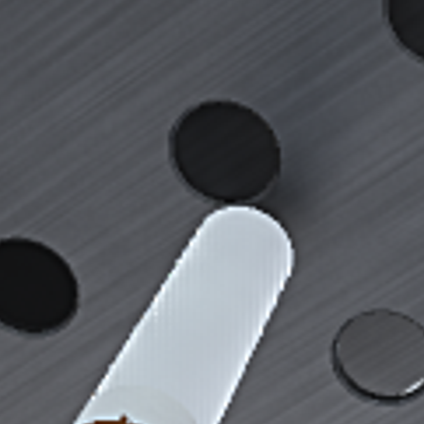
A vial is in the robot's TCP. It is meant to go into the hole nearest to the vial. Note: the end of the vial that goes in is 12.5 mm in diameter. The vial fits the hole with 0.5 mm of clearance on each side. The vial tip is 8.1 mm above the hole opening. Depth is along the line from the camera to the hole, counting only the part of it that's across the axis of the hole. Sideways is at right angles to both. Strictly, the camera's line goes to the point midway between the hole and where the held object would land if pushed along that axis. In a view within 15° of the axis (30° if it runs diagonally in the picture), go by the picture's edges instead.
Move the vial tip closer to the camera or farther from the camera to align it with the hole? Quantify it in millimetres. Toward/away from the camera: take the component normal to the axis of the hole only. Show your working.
Tip at (245, 250), hole at (224, 154)
Gap along the axis ≈ 8.1 mm
Pushed straight in, it lands at (257, 228)
Its miss has a component of 45.5 px farther from the camera
Scale that way ≈ 7.03 px/mm
Offset = 45.5 / 7.03 = 6.5 mm
=> closer, 6.5 mm
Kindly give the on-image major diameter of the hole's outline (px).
108 px
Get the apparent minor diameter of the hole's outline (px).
95 px
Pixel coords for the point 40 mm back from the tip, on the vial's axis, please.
(171, 383)
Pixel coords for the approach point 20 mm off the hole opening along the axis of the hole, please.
(189, 207)
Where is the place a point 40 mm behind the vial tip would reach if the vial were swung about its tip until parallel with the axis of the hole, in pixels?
(171, 383)
